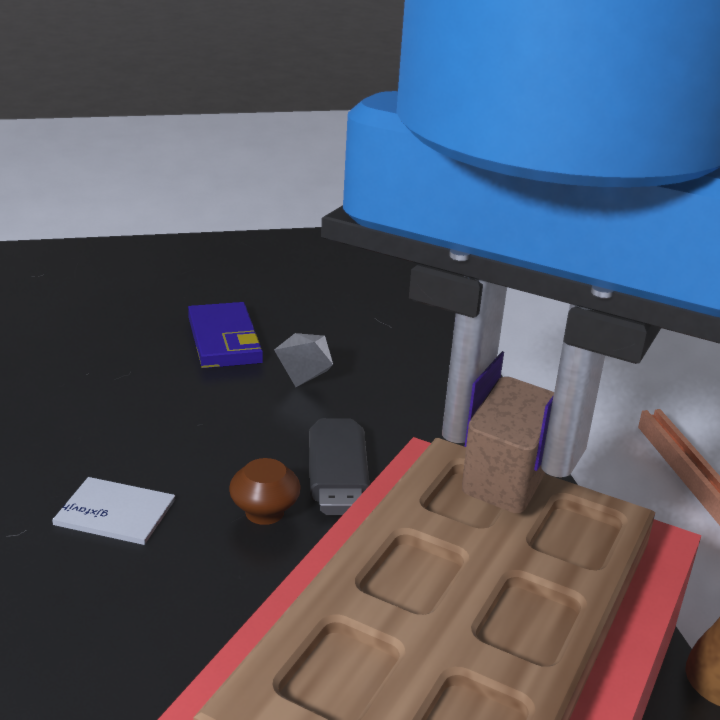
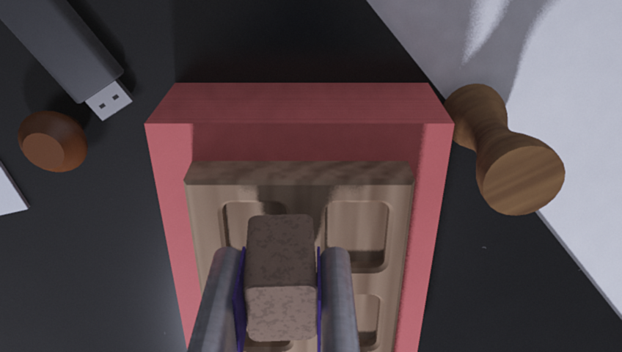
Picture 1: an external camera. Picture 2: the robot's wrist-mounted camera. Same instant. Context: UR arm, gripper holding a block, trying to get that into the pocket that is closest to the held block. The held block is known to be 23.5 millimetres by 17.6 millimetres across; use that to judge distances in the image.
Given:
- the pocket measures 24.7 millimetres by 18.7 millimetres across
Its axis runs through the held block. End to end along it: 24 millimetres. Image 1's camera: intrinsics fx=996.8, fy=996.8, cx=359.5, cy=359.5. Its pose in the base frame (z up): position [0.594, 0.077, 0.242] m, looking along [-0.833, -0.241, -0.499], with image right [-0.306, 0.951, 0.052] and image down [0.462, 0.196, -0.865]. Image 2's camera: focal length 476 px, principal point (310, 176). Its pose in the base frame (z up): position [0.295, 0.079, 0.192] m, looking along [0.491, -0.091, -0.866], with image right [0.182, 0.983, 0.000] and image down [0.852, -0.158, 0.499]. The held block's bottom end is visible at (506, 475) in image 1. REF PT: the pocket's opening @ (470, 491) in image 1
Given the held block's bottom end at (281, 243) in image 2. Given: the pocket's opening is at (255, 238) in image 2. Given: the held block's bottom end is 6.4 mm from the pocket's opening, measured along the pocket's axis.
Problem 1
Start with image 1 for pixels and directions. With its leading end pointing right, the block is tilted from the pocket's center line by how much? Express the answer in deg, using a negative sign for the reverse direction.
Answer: +0.3
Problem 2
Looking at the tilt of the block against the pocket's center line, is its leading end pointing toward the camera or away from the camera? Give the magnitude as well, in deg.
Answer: away, 10.1°
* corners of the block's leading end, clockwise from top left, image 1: (494, 439), (551, 460), (520, 515), (460, 491)
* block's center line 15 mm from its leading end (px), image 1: (512, 435)
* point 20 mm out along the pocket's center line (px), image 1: (479, 429)
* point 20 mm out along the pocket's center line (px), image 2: (248, 285)
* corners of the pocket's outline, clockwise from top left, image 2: (220, 204), (286, 204), (288, 270), (227, 270)
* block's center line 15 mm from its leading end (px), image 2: (281, 286)
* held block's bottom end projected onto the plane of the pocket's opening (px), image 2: (282, 229)
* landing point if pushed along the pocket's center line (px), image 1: (503, 495)
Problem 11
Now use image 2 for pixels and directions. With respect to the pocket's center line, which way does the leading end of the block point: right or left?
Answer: left
